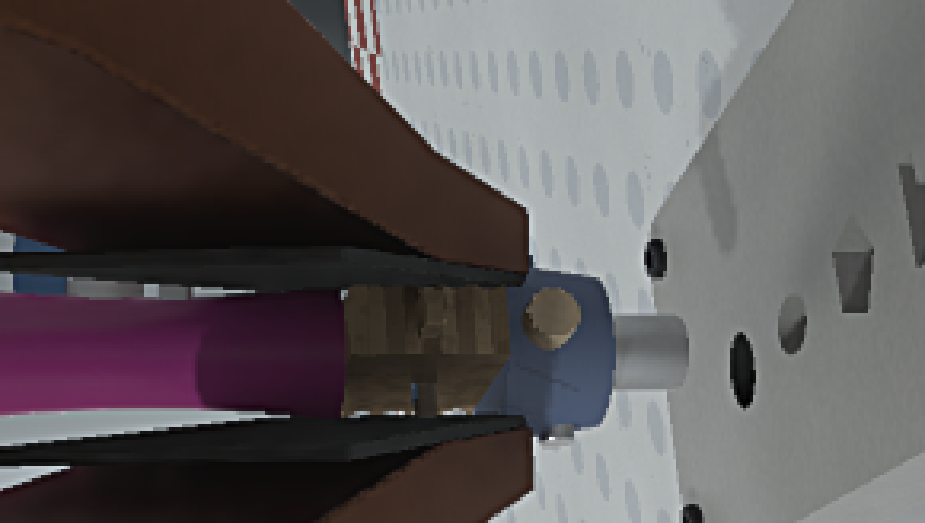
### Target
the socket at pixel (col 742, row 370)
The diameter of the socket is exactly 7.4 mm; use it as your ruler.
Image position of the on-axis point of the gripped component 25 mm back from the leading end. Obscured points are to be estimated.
(400, 352)

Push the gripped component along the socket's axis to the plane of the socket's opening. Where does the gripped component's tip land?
(759, 347)

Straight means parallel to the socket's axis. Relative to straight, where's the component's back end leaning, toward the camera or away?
It's leaning toward the camera.

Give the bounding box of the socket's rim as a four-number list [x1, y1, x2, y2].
[730, 334, 754, 406]

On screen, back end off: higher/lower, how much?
Higher, 3°

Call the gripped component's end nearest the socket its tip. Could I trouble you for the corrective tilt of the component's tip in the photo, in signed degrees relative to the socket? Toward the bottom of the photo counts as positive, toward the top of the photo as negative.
-3°

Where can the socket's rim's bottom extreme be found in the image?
(744, 407)

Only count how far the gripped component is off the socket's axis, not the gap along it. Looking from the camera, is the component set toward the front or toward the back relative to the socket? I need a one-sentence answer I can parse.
It is set toward the front.

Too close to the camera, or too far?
Too close.

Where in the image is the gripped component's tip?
(676, 352)

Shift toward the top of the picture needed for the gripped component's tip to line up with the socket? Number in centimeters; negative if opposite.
-0.22

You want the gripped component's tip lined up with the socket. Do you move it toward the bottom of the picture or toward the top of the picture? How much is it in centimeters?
0.22 cm down
